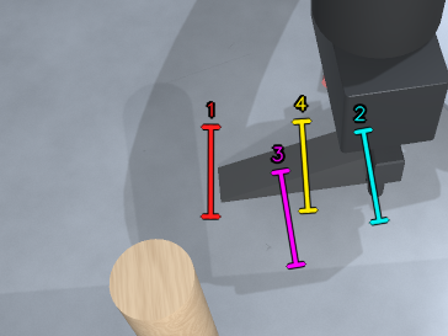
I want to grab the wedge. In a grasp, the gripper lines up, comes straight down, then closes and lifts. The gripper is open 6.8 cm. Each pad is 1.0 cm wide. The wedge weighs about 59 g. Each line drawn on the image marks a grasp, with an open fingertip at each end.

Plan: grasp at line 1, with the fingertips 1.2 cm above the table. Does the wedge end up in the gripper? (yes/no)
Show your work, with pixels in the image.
Open fingertips: [211, 127] and [210, 216]
Way in: clear.
Between the pads: nothing. They close 0.9 cm short of it.
Answer: no
